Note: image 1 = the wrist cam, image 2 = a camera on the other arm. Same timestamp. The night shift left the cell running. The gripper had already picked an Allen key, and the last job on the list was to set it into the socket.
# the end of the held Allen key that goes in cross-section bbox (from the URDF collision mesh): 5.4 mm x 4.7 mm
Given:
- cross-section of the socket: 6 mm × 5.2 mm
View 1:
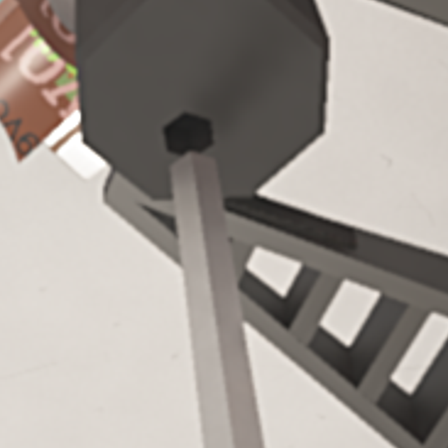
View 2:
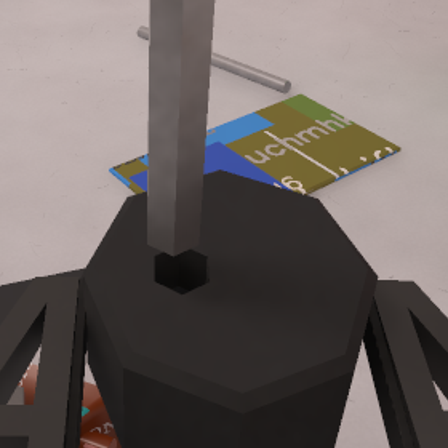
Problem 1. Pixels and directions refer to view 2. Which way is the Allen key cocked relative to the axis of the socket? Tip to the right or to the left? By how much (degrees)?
0.0°
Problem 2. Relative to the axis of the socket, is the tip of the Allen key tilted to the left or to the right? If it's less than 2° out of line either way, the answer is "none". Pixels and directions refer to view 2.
none
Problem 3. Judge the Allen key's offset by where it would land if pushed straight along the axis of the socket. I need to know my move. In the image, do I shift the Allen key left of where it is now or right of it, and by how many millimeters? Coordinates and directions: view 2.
Right of it, 1.0 mm
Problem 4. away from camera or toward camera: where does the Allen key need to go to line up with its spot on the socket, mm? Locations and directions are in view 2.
away from camera, 0.7 mm
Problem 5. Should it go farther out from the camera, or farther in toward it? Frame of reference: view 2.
Farther out from the camera, 0.7 mm.
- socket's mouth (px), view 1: (188, 135)
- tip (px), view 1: (194, 171)
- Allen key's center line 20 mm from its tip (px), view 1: (210, 286)
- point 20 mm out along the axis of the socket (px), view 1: (203, 241)
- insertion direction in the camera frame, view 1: [-0.02, -0.55, 0.84]
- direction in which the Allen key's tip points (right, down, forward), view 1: [-0.02, -0.55, 0.84]
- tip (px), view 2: (172, 235)
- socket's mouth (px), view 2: (181, 268)
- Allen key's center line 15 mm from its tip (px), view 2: (177, 112)
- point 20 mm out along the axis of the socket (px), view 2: (188, 111)
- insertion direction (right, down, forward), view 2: [0.01, 0.80, 0.60]
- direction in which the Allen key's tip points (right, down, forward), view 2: [0.01, 0.80, 0.60]
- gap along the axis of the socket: 5.5 mm
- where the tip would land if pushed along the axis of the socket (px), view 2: (171, 273)
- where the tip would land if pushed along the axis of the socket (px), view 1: (190, 145)
